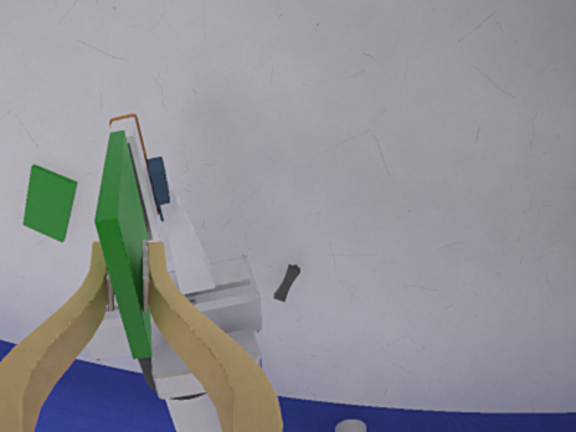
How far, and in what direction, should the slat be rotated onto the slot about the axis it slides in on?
2 degrees counterclockwise

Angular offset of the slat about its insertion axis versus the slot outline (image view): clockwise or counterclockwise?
clockwise

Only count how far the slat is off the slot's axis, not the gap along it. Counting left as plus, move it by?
-2.9 mm

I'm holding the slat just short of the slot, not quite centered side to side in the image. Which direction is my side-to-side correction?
Rightward.

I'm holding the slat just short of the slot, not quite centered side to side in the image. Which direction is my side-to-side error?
Leftward.

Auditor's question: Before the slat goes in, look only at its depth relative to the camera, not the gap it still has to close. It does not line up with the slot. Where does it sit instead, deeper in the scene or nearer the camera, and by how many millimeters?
Nearer the camera, 10.1 mm

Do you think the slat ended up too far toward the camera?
Yes

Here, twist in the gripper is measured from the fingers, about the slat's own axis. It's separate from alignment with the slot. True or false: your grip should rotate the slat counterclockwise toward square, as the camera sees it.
False
